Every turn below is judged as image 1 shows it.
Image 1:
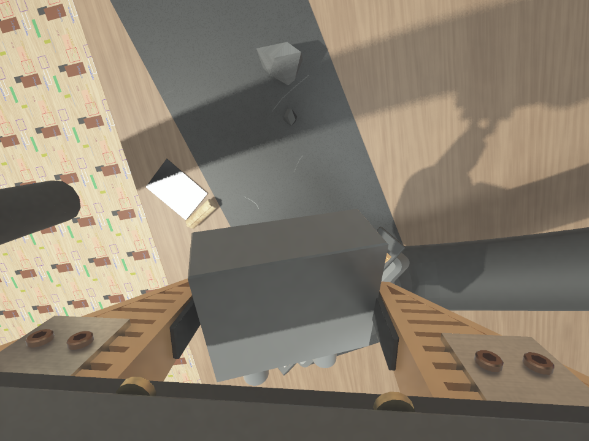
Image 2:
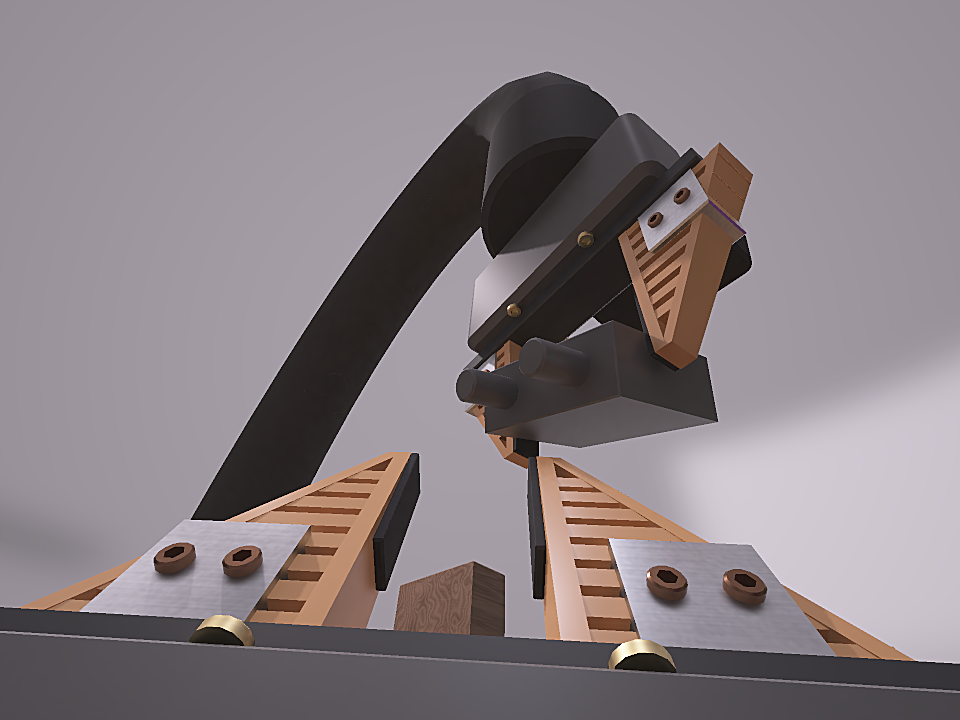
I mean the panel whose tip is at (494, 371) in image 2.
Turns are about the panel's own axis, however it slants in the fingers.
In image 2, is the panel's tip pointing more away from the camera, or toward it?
Toward
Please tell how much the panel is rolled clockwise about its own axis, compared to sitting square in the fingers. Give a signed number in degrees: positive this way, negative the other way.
-18
